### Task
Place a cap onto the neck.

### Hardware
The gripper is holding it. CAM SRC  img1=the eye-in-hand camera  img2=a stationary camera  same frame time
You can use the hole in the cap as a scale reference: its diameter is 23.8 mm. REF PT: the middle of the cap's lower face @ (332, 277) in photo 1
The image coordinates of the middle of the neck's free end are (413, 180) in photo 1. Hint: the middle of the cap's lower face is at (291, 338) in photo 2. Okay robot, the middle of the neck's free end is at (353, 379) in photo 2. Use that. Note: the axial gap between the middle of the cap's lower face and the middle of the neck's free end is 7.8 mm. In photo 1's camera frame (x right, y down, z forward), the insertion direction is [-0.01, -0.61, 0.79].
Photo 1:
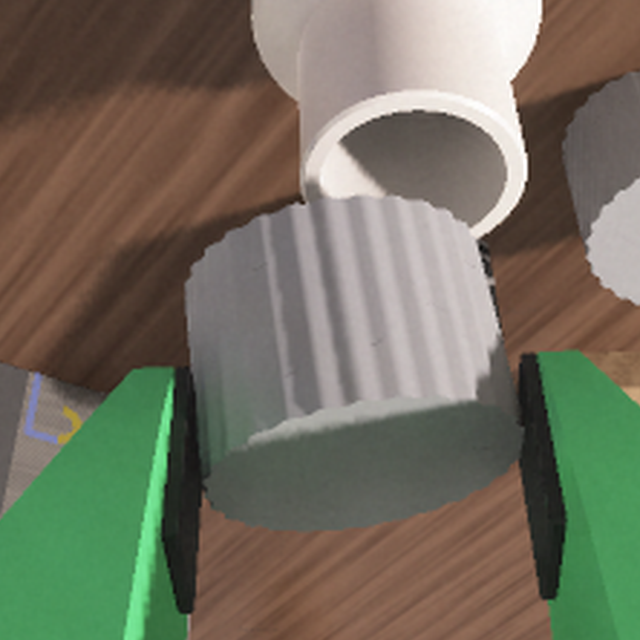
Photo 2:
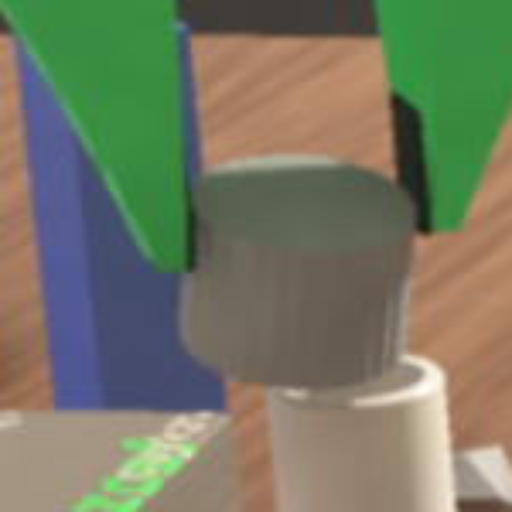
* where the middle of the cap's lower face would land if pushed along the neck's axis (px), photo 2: (297, 399)
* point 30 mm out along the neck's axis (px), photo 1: (442, 448)
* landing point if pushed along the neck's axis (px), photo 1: (330, 217)
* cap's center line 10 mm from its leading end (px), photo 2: (297, 266)
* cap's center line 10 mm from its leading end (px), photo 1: (349, 375)
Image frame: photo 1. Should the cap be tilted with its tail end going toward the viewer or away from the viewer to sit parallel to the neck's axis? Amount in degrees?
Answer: 12° toward
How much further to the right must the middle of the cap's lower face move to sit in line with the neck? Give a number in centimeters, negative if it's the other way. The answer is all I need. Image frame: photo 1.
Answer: 0.84
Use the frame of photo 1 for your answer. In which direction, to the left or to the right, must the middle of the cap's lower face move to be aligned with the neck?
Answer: right
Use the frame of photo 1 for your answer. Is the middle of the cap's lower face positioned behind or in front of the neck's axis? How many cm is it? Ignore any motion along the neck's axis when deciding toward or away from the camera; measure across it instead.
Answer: 0.44 cm behind
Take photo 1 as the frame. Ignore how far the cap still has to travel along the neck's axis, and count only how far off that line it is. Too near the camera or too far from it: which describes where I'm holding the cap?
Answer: Too far from it.
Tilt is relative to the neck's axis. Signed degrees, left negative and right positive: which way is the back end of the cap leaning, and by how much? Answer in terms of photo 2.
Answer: +9°
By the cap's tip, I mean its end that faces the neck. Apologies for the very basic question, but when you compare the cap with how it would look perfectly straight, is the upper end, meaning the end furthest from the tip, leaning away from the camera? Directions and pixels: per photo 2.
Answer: No
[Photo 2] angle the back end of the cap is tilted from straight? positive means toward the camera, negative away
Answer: +11°
